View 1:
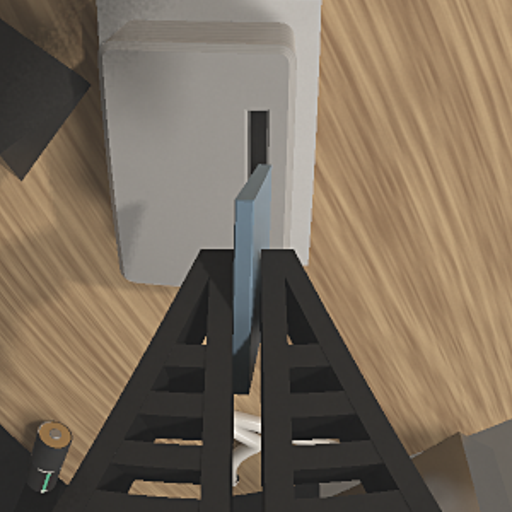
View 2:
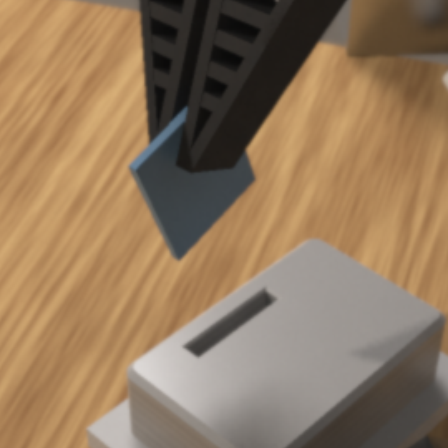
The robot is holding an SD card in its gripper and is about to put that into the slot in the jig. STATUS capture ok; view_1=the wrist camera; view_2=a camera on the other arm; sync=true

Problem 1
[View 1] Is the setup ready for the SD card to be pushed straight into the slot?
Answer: Not yet. Tilt the SD card's rear end 4° right and 21° away from the camera, pivoting on its leading end. Shift the SD card 2 mm left and 4 mm away from the camera. Then guide it straight in.
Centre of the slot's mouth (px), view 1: [256, 167]
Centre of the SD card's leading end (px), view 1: [263, 235]
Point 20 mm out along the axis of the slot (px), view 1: [251, 218]
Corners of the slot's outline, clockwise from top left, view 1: [247, 111], [266, 112], [264, 217], [247, 216]
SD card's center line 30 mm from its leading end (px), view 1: [243, 298]
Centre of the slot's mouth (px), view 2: [233, 321]
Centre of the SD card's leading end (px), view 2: [214, 218]
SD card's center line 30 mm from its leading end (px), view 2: [178, 129]
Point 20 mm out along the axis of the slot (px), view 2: [234, 253]
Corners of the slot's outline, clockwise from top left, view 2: [185, 346], [266, 288], [278, 297], [198, 355]
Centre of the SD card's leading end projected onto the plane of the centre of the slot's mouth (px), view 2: [214, 323]
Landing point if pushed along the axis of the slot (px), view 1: [268, 153]

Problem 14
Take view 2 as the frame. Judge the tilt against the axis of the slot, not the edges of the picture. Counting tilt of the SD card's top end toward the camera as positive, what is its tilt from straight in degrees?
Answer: 17°

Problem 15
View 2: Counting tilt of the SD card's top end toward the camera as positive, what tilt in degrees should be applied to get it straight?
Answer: -17°
